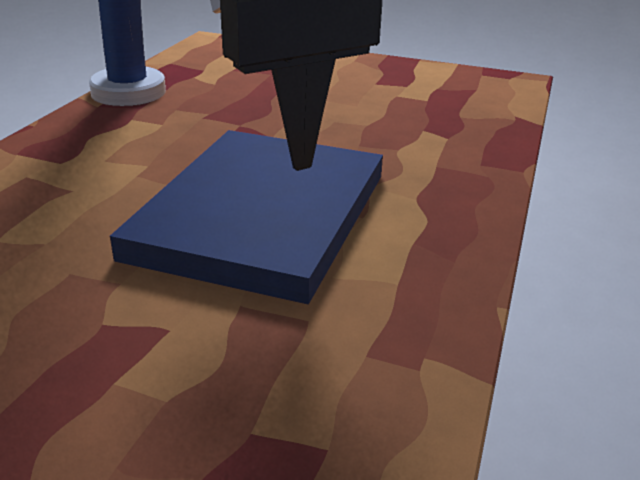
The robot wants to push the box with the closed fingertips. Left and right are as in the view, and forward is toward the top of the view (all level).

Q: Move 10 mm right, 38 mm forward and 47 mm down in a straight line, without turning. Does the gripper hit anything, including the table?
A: No
